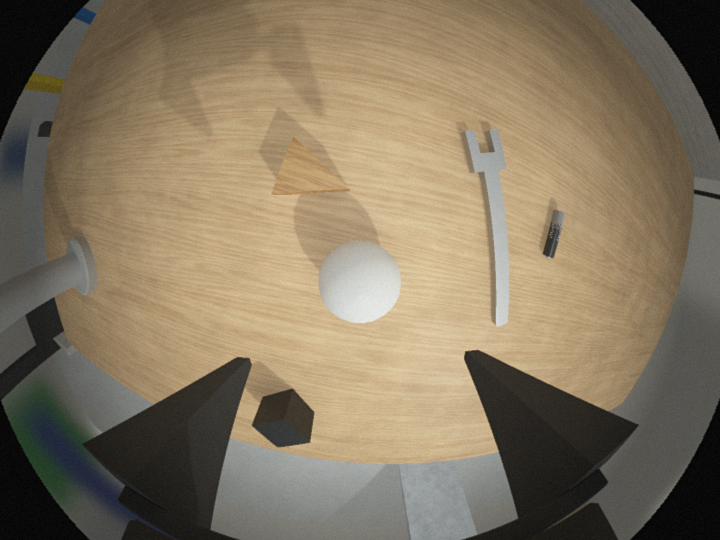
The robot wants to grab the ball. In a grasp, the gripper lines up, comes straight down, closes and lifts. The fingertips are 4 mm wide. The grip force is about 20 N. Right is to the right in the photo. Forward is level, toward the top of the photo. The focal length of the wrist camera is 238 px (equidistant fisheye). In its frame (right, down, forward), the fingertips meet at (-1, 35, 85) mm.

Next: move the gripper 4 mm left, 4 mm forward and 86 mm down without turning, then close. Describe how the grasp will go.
It's held firmly, and lifts cleanly.

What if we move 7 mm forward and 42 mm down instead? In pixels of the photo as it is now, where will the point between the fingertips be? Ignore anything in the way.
(356, 301)

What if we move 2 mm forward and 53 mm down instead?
(355, 300)

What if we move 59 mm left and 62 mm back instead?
(254, 438)

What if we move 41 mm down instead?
(356, 314)
